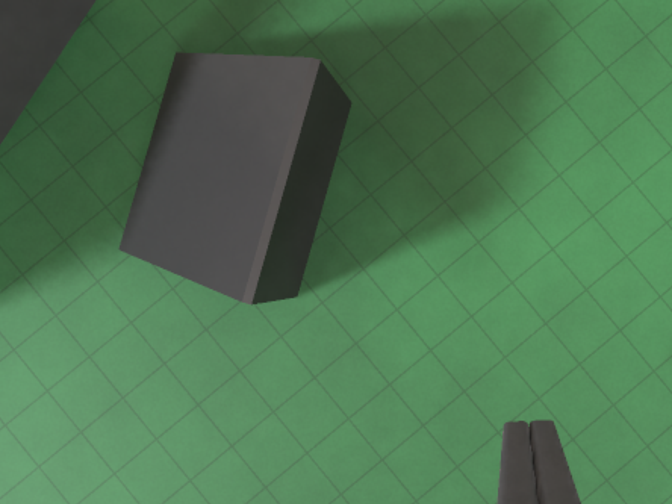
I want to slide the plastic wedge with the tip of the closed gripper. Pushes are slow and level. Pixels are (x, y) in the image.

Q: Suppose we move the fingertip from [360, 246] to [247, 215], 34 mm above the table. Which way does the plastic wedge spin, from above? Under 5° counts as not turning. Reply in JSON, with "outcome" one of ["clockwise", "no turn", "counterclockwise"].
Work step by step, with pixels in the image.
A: In the image, it goes mostly left.
The center of mass is at [247, 176]. Projected to the push's height, it's at [218, 164].
The push's line passes below the center of mass.
Pushing left, below the center of mass, turns it clockwise.
Answer: {"outcome": "clockwise"}
